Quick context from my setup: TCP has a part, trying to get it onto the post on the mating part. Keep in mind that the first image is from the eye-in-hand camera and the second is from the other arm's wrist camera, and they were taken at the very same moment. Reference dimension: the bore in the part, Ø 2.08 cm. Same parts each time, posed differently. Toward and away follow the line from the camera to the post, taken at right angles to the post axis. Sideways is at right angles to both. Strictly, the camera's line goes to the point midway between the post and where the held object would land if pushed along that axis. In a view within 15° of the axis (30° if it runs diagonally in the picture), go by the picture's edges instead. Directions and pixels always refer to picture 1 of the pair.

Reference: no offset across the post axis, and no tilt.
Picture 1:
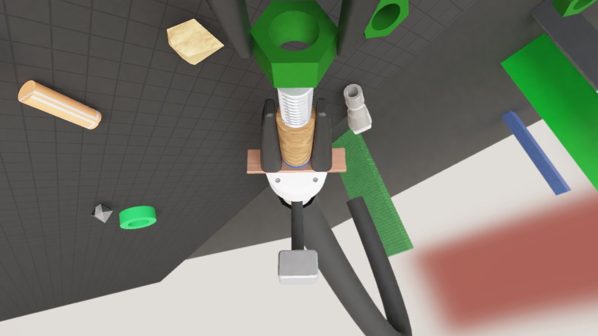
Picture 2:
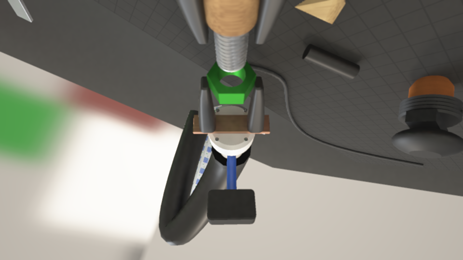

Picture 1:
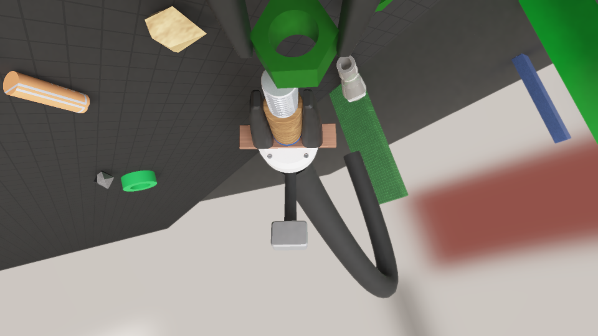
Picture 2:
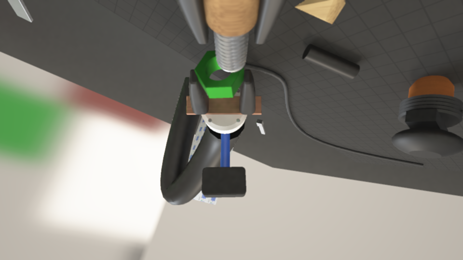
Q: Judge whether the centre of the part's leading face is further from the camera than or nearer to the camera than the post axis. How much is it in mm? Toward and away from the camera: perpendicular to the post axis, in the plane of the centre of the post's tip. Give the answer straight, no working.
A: 3.9 mm further
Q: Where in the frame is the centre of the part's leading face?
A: [296, 55]

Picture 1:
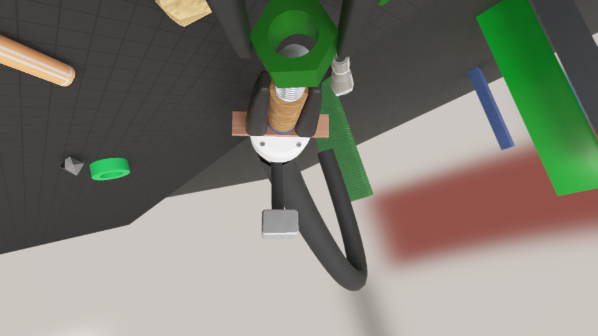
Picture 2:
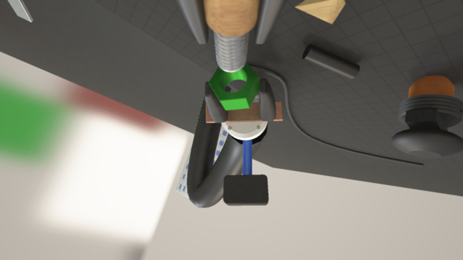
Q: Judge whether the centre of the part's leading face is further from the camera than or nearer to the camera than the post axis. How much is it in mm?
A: 5.5 mm nearer
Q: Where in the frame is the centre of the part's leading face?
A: [297, 54]

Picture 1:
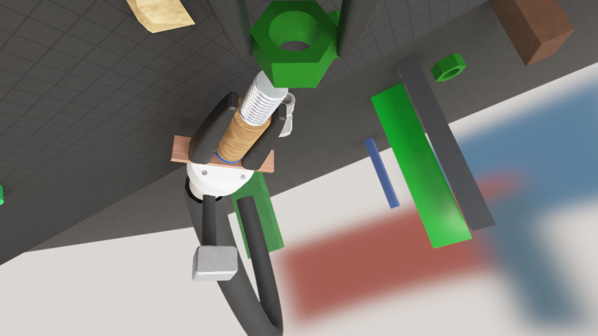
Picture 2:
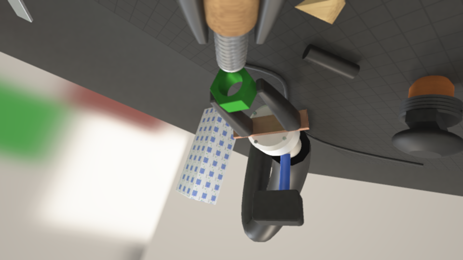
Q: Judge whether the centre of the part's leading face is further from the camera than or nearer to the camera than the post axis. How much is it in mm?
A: 1.7 mm nearer
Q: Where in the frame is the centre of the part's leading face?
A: [294, 58]

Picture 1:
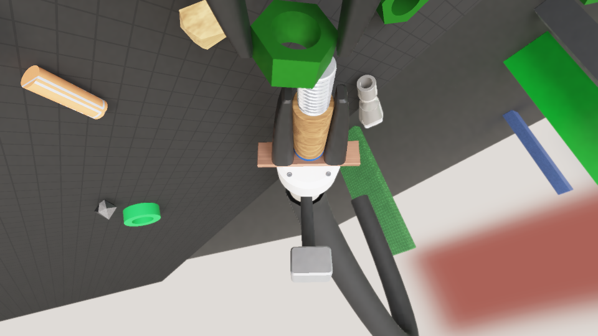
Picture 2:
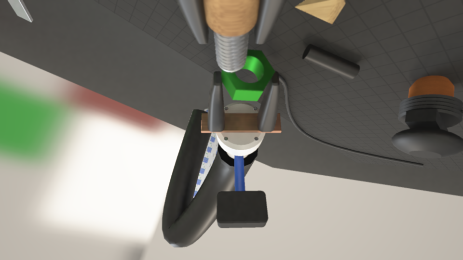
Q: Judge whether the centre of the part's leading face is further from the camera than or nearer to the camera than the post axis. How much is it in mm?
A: 3.4 mm nearer
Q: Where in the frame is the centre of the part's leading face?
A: [291, 59]
